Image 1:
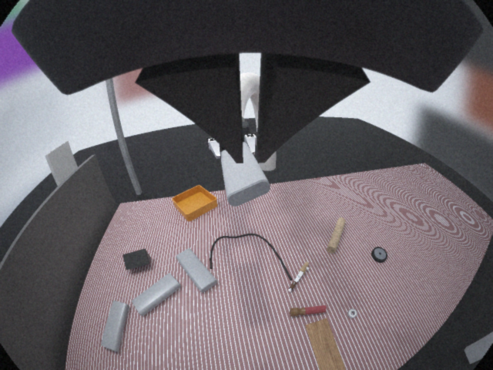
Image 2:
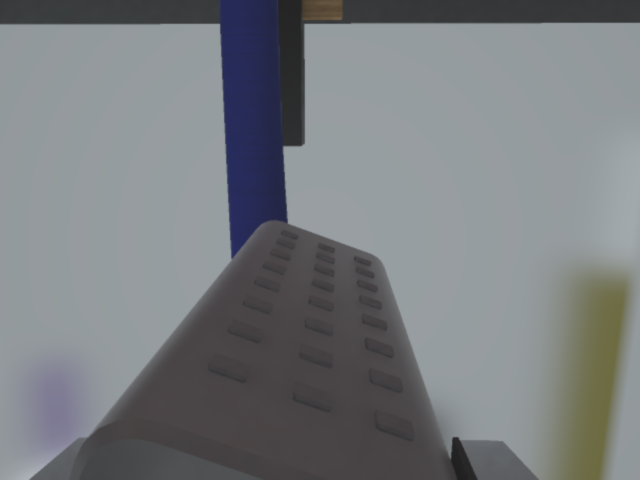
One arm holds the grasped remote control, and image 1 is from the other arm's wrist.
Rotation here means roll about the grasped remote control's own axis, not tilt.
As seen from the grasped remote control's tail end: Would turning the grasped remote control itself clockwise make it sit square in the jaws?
No
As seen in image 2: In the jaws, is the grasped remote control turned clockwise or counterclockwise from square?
Clockwise
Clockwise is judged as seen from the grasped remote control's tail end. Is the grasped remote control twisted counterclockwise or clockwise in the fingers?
Clockwise
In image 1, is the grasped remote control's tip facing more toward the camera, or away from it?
Toward
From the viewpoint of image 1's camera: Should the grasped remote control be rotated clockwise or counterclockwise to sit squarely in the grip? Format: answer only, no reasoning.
Clockwise
